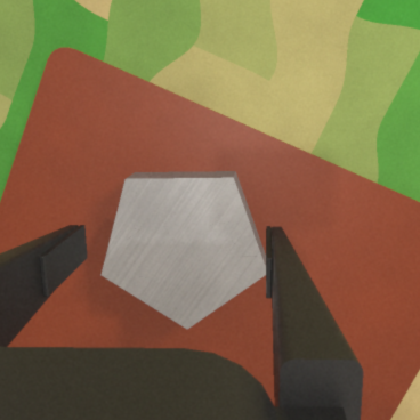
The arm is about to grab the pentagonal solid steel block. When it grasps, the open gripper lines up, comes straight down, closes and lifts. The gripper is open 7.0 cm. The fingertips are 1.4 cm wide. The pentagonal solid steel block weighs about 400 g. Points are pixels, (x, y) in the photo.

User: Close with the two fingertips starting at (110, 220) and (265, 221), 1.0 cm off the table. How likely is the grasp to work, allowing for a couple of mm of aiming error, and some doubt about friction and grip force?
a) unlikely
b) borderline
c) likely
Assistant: b
